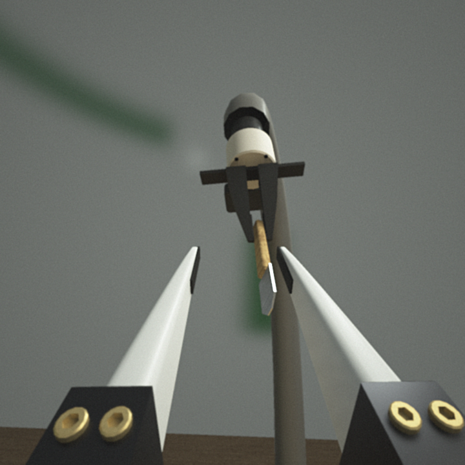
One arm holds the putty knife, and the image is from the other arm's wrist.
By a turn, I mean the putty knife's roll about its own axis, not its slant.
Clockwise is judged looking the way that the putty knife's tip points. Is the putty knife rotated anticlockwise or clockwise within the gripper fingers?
anticlockwise

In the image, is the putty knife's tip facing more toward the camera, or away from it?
toward

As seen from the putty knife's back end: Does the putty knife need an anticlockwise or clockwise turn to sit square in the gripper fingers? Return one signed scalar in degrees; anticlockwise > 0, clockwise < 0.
-22
